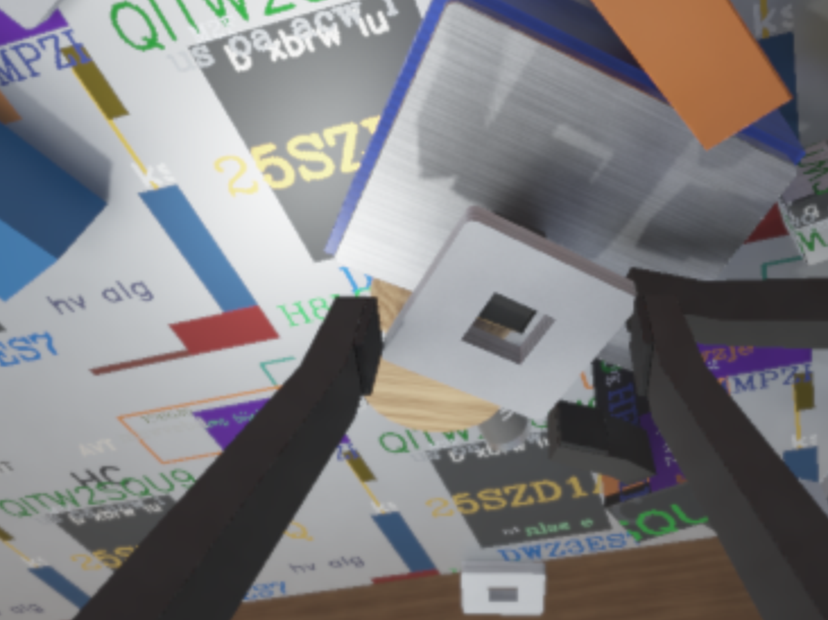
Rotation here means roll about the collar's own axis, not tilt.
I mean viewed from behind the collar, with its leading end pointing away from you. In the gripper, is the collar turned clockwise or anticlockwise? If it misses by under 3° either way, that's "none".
Clockwise
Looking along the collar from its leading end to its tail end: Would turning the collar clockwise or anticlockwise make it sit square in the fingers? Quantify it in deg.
Clockwise, 31°
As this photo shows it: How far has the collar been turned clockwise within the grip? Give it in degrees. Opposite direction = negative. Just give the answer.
31
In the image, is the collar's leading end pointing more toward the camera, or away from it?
Away
